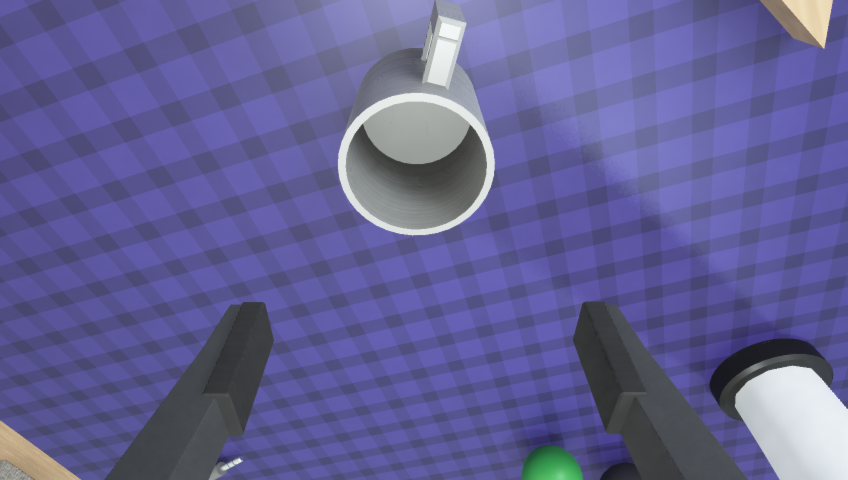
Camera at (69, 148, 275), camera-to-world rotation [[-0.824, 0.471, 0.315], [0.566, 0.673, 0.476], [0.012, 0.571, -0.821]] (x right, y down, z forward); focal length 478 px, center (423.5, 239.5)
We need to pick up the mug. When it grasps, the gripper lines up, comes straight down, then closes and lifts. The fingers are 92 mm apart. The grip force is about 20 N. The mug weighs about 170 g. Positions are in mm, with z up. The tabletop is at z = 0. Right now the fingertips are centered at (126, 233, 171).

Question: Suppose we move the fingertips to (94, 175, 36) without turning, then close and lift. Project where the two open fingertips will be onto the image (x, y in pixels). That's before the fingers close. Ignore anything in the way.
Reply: (304, 3) and (507, 5)

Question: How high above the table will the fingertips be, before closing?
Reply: 36 mm

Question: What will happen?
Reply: It's held firmly, and lifts cleanly.

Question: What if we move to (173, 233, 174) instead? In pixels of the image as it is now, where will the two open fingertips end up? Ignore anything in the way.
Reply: (163, 388) and (447, 387)

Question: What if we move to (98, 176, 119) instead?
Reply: (247, 57) and (539, 59)
